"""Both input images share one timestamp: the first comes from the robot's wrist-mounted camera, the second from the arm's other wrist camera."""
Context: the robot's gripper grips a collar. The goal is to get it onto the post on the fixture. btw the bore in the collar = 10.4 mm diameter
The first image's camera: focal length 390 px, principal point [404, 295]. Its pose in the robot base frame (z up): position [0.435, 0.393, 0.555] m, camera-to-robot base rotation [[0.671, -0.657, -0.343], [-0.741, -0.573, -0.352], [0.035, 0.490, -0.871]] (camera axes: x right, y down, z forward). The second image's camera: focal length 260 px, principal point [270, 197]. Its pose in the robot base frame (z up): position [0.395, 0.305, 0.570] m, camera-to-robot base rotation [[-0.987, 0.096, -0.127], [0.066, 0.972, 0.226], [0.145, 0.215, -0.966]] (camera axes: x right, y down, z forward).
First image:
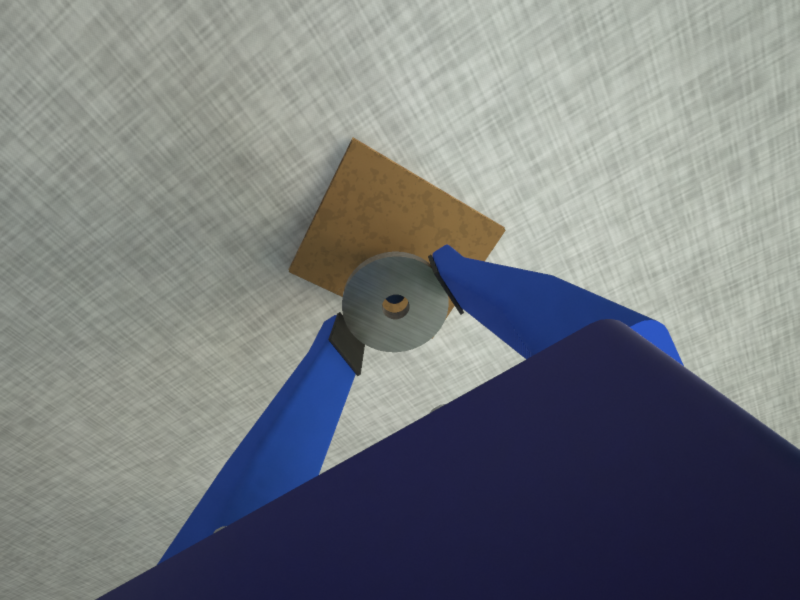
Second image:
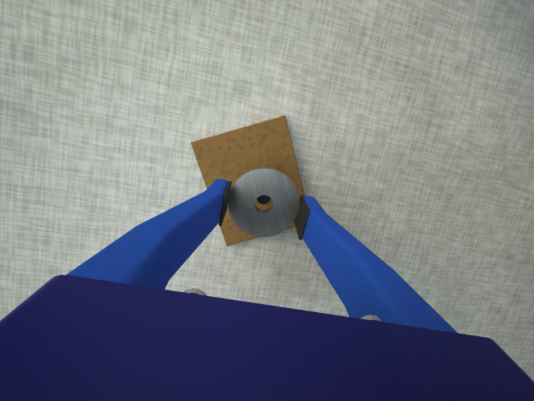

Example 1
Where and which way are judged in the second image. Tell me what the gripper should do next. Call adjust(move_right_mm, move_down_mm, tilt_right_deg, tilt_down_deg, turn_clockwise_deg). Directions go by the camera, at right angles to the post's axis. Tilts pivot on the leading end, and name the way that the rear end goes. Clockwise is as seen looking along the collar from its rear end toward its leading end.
adjust(0.1, -0.6, 0, 0, 0)
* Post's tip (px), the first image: [394, 294]
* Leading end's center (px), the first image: [394, 300]
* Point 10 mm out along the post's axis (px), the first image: [396, 305]
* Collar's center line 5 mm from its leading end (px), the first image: [395, 306]
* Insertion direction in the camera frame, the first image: [-0.08, -0.41, 0.91]
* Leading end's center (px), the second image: [263, 201]
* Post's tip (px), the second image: [263, 197]
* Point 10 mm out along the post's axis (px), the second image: [264, 201]
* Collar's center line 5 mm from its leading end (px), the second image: [264, 203]
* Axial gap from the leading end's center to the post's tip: 6.8 mm
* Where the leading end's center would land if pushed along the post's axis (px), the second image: [263, 198]
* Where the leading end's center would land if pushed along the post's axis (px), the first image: [393, 293]
